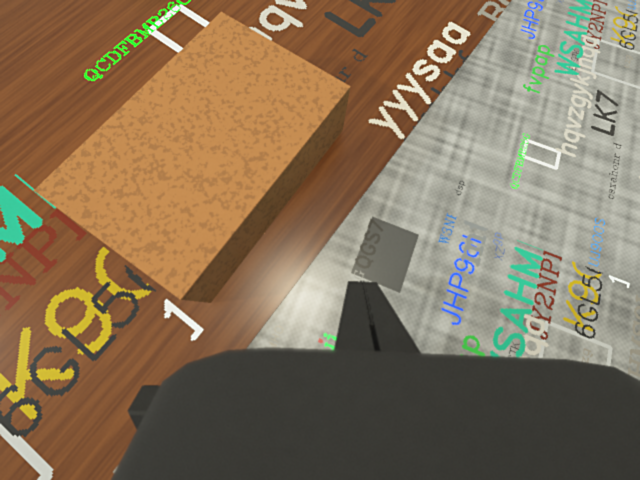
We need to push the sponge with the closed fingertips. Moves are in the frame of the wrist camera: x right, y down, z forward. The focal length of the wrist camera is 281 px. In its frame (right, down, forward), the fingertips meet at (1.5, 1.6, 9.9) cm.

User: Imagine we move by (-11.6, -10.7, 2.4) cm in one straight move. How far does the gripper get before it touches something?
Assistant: About 4.0 cm

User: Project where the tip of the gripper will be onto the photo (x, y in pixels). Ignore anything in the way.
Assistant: (89, 32)

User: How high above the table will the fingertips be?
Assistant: 1.5 cm
